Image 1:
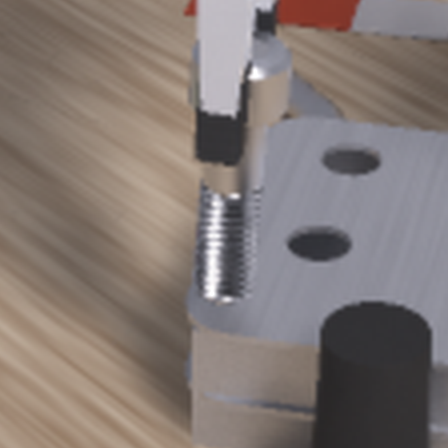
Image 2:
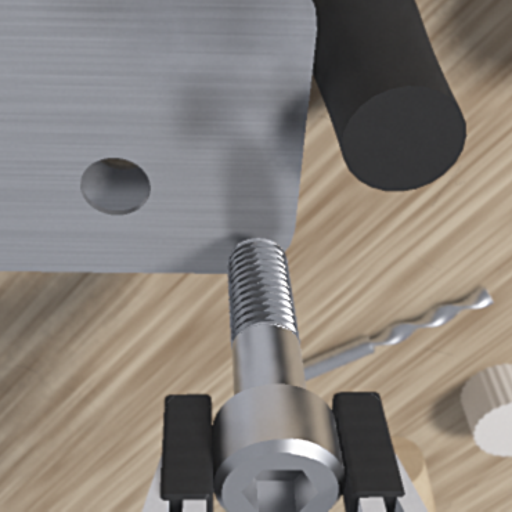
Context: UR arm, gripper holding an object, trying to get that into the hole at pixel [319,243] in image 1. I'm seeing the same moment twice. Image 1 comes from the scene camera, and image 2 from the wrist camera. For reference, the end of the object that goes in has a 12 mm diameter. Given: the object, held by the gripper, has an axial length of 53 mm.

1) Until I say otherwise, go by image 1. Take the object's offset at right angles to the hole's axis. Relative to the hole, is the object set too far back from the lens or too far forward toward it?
Too far forward toward the lens, 24 mm.
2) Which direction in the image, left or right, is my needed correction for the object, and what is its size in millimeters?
Right, 19 mm
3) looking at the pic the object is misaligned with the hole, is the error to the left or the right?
to the left
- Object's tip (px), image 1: (222, 286)
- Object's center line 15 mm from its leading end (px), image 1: (228, 222)
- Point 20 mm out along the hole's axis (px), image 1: (322, 159)
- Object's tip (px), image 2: (257, 261)
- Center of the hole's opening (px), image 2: (115, 187)
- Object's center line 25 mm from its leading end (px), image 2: (265, 350)
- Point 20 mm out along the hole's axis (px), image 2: (105, 254)
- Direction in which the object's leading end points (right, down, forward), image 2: [-0.01, -0.51, 0.86]
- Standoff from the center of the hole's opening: 0.005 m
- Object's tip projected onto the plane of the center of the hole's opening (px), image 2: (255, 244)
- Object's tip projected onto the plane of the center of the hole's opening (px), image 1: (222, 309)
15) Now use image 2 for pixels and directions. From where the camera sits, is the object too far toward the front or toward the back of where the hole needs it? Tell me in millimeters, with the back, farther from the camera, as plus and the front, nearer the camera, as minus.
+13 mm
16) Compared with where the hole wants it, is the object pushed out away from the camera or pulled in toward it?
Pushed out
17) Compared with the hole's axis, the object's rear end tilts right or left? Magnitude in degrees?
0°
